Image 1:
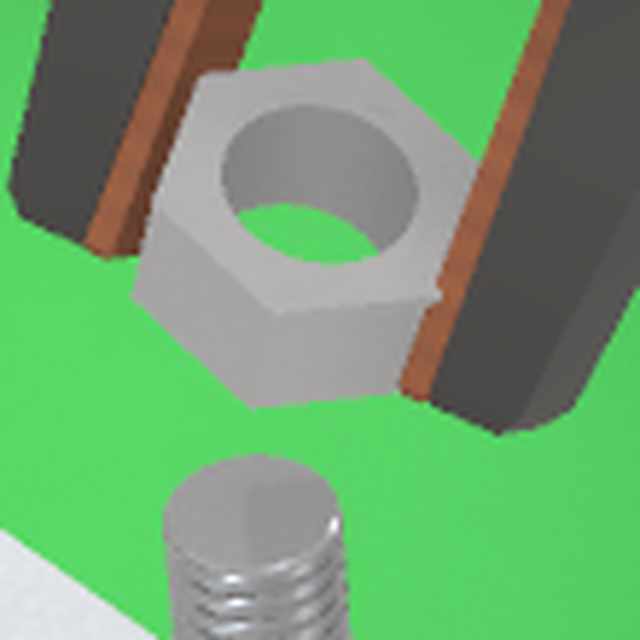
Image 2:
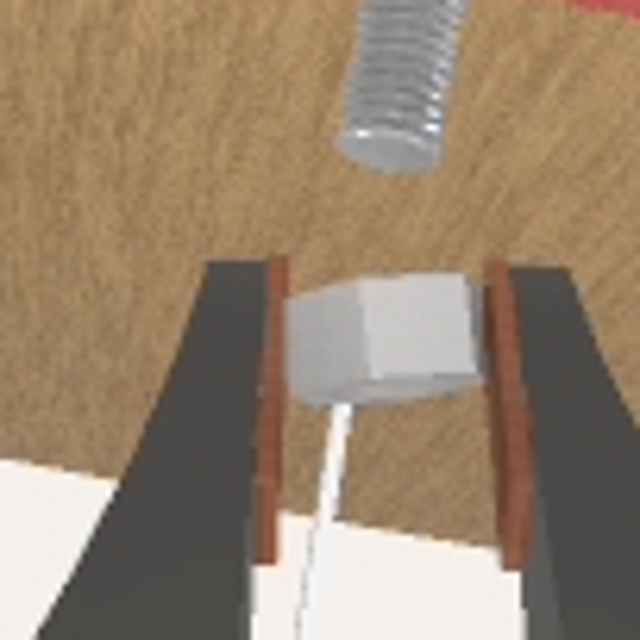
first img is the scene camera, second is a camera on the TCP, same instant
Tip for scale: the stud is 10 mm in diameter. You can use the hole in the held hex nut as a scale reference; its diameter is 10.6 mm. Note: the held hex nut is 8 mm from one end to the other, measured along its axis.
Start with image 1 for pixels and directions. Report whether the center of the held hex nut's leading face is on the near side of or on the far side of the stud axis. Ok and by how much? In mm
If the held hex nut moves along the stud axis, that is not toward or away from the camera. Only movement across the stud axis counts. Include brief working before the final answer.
Image 1: leading end at (295, 283), stud at (251, 510)
Image 2: leading end at (381, 293), stud at (385, 153)
Let g be the gap along the axis, d the offset away from image 1's camera, and s the offset to the right in image 1
s ≈ 3.3 mm
In image 1 it looks 11.8 mm out along the axis: 0.75 g + 0.66 d = 11.8
In image 2 it looks 12.1 mm out along the axis: 0.94 g - 0.29 d - 0.18 s = 12.1
Solving: g = 14.1 mm, d = 1.9 mm
Answer: 1.9 mm to the far side
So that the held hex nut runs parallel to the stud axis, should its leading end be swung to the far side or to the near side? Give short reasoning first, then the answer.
Leading end at (295, 283)
10 mm back along its center line: (324, 166)
If it were straight, that would be at (284, 137)
The difference has a component of 25.8 px to the near side
At about 12.0 px/mm, that's 25.8 / 12.0 = 2.2 mm
Its back end leans asin(2.2 / 10) = 13° that way, so its leading end points to the far side
Answer: Near side
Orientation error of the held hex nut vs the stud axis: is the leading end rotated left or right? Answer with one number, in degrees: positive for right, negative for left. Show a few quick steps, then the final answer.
Leading end at (295, 283)
10 mm back along its center line: (324, 166)
If it were straight, that would be at (284, 137)
The difference has a component of 37.3 px right
At about 18.8 px/mm, that's 37.3 / 18.8 = 2.0 mm
Its back end leans asin(2.0 / 10) = 12° that way, so its leading end points left
Answer: -12
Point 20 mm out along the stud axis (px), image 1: (228, 223)
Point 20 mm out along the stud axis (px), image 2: (346, 362)
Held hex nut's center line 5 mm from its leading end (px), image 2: (387, 349)
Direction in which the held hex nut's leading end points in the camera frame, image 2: [-0.09, -0.98, 0.20]
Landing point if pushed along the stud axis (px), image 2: (407, 144)
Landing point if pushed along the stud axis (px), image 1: (310, 484)
